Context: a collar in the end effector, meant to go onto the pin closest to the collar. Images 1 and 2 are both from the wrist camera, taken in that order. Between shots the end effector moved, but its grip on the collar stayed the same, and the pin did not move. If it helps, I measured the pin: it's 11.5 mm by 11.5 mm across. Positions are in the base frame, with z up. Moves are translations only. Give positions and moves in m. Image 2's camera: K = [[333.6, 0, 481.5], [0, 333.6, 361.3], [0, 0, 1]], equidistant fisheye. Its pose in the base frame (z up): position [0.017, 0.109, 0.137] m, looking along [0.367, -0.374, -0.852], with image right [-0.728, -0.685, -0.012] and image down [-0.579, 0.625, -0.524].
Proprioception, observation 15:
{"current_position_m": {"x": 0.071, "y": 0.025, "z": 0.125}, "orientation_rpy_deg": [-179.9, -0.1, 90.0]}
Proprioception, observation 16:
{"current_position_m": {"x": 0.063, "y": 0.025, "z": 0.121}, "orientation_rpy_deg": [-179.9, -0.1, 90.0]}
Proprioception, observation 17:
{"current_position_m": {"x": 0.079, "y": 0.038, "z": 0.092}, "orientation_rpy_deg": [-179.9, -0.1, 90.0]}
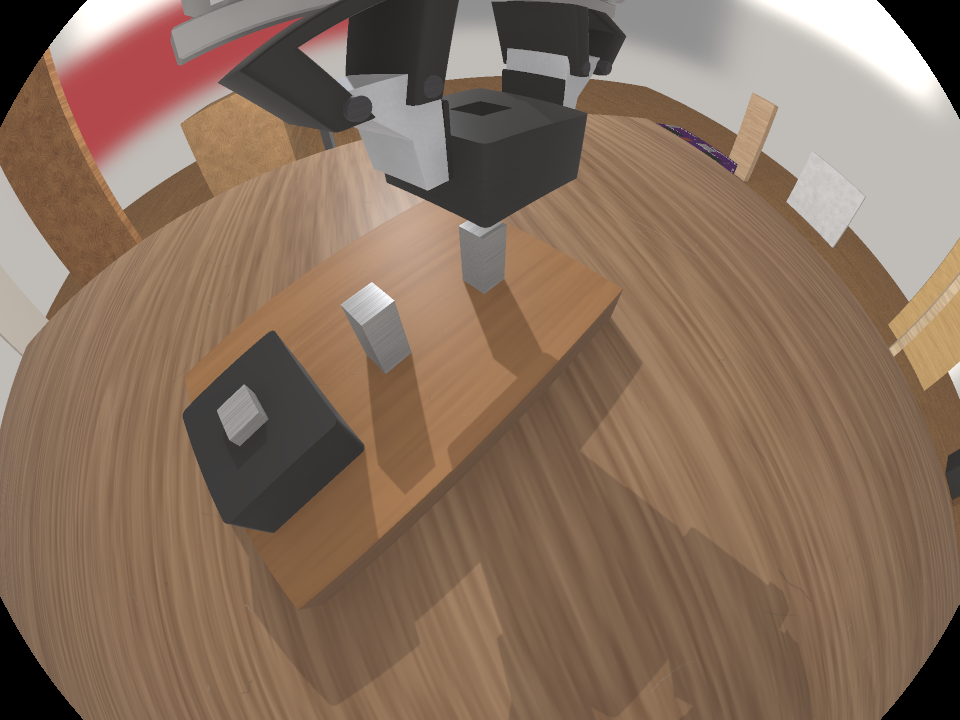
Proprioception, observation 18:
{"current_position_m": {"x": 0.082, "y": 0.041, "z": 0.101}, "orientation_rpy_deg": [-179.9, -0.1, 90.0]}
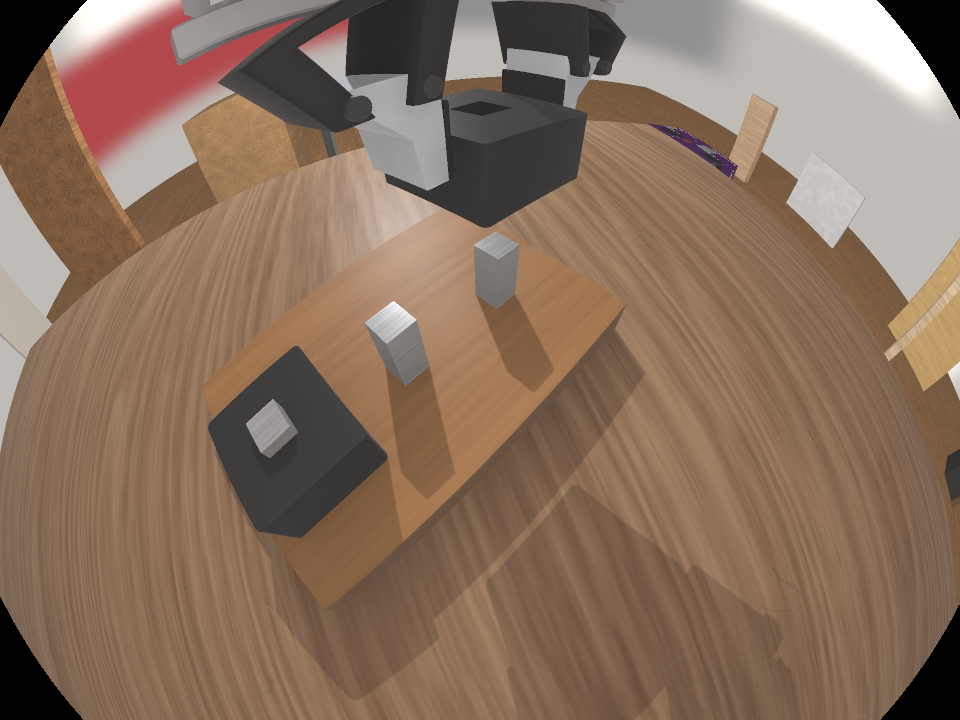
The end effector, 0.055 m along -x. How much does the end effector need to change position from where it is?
{"x": -0.055, "y": 0.000, "z": 0.000}
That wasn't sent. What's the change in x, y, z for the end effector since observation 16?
{"x": 0.019, "y": 0.016, "z": -0.020}
